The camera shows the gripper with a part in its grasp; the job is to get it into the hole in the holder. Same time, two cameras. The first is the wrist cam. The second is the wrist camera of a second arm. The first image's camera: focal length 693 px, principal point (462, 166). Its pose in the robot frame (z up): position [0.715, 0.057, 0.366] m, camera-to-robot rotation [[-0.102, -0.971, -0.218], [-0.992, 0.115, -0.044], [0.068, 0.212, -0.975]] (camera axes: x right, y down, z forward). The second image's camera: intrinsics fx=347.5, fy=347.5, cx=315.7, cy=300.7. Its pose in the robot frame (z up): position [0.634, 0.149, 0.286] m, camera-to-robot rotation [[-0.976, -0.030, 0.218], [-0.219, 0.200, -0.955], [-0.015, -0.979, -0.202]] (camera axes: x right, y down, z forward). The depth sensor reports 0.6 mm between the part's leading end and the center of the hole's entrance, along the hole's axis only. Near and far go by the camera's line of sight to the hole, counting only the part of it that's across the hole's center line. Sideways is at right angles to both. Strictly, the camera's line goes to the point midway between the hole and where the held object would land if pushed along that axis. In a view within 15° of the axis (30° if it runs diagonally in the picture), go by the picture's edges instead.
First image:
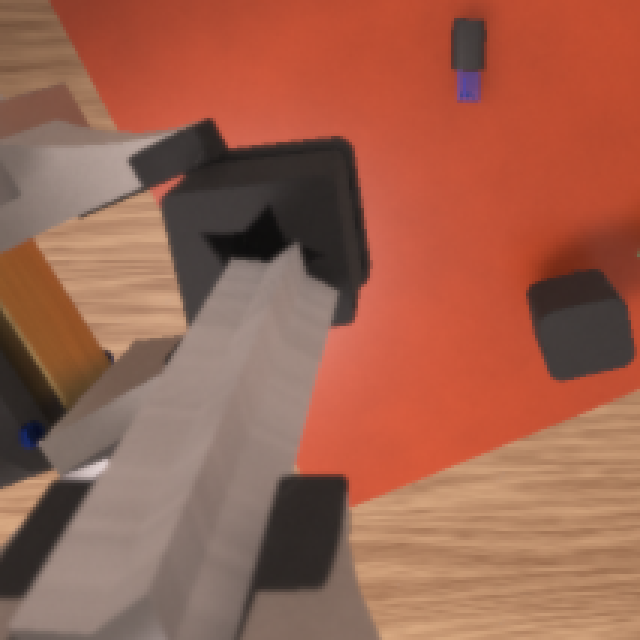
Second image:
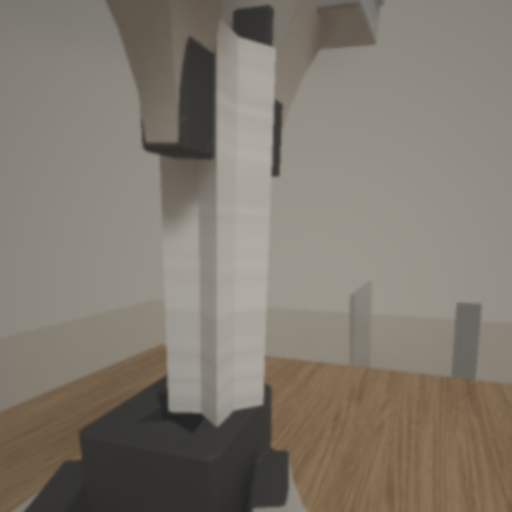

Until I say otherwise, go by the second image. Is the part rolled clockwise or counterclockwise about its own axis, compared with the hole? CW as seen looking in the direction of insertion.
clockwise
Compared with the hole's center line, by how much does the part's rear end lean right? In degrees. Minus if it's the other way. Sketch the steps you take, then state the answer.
Tip at (217, 400)
50 mm back along its center line: (217, 154)
If it were straight, that would be at (211, 155)
The difference has a component of 5.5 px right
At about 5.65 px/mm, that's 5.5 / 5.65 = 1.0 mm
Its rear end leans asin(1.0 / 50) = 1° that way, so its tip points left
=> +1
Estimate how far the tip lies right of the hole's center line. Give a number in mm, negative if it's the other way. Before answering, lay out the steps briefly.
Tip at (217, 400), hole at (188, 404)
Gap along the axis ≈ 0.6 mm
Pushed straight in, it lands at (217, 402)
Its miss has a component of 29.4 px right
Scale that way ≈ 4.9 px/mm
Offset = 29.4 / 4.9 = 6.0 mm
=> +6.0
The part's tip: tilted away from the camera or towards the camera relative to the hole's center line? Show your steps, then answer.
If it were straight, the part would be seen about 62° from end-on
It's seen about 60° from end-on
Its rear end leans 62 - 60 = 2° towards the camera, so its tip points away from the camera
=> away
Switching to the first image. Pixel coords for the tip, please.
(280, 290)
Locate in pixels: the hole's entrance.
(260, 262)
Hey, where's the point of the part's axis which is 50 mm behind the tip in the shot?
(187, 515)
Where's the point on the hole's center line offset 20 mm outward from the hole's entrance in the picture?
(232, 317)
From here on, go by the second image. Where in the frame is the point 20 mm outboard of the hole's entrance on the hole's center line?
(184, 314)
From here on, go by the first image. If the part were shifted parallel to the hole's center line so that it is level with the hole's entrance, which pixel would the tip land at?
(281, 289)
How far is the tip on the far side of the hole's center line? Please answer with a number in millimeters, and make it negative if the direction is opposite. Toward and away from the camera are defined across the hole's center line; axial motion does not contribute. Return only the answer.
+3.1
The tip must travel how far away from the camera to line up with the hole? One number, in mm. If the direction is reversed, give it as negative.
-3.1
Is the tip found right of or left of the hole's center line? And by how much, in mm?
right, 5.2 mm
